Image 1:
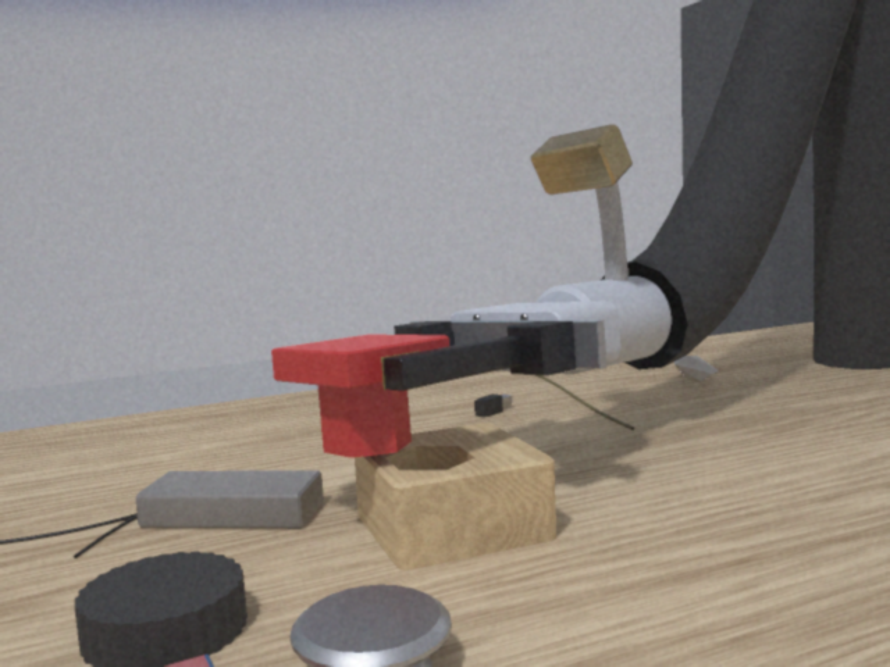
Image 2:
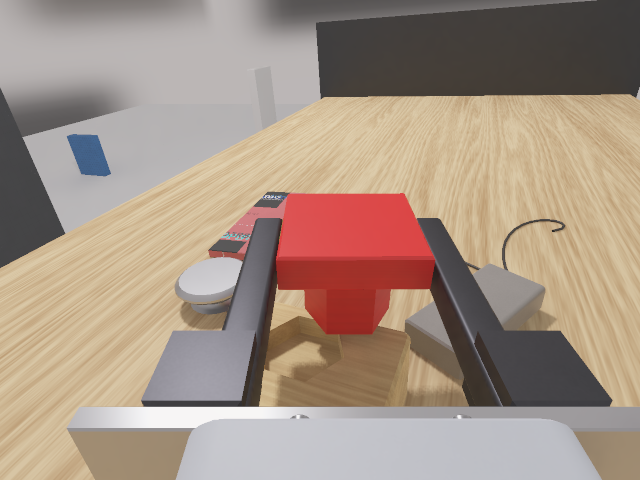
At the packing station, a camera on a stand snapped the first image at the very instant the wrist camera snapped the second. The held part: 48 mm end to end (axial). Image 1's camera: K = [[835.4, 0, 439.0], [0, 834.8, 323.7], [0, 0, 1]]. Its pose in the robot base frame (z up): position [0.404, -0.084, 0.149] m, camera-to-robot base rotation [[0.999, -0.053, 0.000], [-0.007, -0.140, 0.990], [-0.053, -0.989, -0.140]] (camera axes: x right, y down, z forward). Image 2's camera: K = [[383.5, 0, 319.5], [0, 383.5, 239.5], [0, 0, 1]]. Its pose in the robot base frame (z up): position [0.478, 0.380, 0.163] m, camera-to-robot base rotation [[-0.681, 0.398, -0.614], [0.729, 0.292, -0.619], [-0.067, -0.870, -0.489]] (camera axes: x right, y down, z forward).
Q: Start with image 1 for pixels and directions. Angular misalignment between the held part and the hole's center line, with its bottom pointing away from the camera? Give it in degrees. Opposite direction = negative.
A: -4
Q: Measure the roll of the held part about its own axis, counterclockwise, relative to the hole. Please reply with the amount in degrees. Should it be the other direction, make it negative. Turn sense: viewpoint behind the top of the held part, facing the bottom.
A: 24
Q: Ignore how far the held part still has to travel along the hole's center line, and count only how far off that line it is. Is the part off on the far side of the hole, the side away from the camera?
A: Yes
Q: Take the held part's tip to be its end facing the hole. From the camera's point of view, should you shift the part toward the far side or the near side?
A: The near side
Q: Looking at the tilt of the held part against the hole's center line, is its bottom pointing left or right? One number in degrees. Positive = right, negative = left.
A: 1
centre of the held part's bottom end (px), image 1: [368, 447]
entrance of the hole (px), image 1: [430, 457]
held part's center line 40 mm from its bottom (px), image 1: [360, 359]
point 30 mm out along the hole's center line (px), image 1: [426, 392]
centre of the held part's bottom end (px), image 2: [346, 308]
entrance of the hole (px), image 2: [301, 345]
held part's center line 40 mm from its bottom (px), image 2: [349, 237]
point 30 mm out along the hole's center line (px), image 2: [294, 292]
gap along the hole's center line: 5.5 mm
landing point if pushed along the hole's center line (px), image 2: [347, 316]
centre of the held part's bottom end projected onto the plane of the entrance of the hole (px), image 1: [368, 458]
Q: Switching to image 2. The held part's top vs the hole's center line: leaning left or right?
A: right
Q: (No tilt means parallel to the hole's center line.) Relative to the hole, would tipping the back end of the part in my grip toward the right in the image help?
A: No
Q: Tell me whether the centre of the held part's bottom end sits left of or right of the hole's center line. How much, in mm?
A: right, 22.6 mm
